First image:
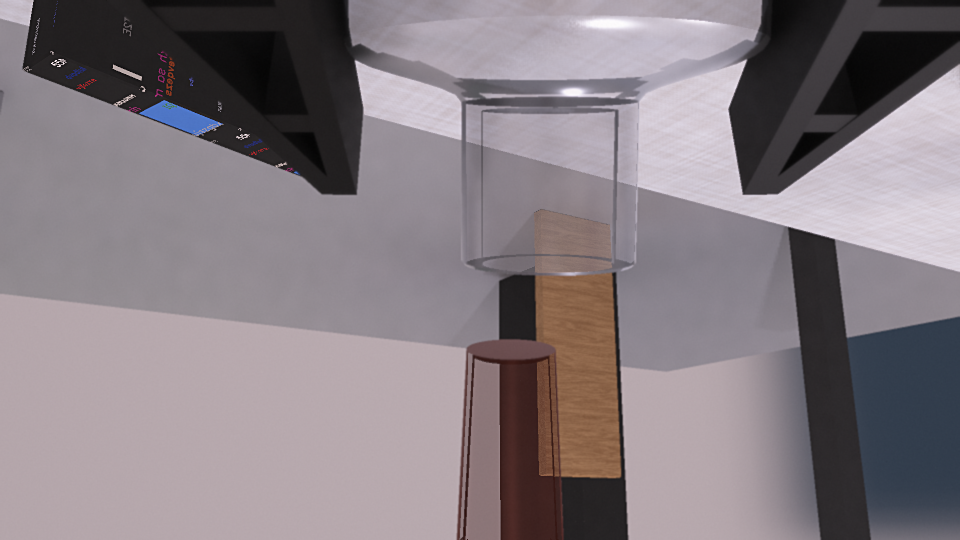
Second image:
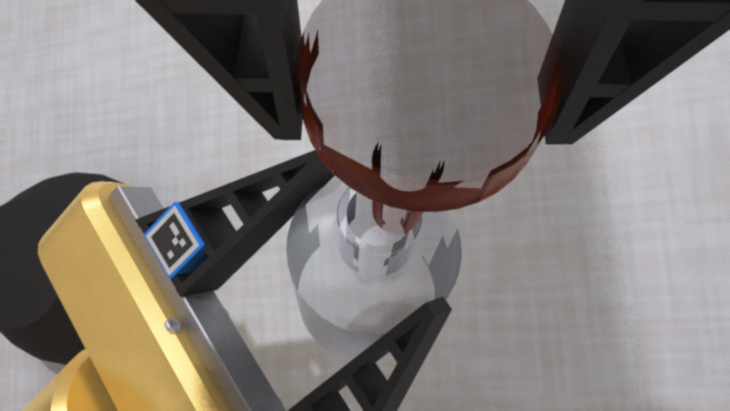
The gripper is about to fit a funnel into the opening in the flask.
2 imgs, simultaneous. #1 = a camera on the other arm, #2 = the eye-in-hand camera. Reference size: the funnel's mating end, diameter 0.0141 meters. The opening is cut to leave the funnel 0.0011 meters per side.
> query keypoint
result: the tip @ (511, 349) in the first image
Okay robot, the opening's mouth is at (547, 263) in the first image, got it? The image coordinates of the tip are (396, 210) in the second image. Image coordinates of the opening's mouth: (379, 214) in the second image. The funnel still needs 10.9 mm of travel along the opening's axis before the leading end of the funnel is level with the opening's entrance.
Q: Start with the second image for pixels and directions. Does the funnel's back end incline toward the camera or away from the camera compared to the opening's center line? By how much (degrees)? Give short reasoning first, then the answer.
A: If it were straight, the funnel would be seen about 22° from end-on
It's seen about 22° from end-on
Its back end leans 22 - 22 = 0°
Final answer: 0°

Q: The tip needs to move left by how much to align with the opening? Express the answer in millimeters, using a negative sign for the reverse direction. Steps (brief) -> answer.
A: Tip at (396, 210), opening at (379, 214)
Gap along the axis ≈ 10.9 mm
Pushed straight in, it lands at (392, 226)
Its miss has a component of 15.4 px right
Scale that way ≈ 4.06 px/mm
Offset = 15.4 / 4.06 = 3.8 mm
Final answer: 3.8

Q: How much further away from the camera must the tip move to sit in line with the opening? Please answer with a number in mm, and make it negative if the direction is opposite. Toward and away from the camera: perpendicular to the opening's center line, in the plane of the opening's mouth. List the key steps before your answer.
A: The second image: tip at (396, 210), opening at (379, 214)
The first image: tip at (511, 349), opening at (547, 263)
Let g be the gap along the axis, d the offset away from the second image's camera, and s the offset to the right in the second image
s ≈ 3.8 mm
In the second image it looks 1.4 mm out along the axis: 0.36 g + 0.93 d - 0.03 s = 1.4
In the first image it looks 10.8 mm out along the axis: 0.99 g - 0.1 d - 0.08 s = 10.8
Solving: g = 11.0 mm, d = -2.6 mm
Final answer: 2.6
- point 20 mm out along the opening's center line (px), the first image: (546, 420)
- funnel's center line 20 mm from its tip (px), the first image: (510, 500)
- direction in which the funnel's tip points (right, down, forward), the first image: [0.00, -0.99, -0.14]
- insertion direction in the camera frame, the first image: [0.00, -0.99, -0.14]
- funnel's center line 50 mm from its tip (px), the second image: (422, 97)
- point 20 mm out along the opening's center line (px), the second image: (385, 182)
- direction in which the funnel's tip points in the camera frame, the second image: [-0.04, 0.37, 0.93]
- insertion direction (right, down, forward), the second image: [-0.04, 0.37, 0.93]
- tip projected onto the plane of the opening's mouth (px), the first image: (511, 262)
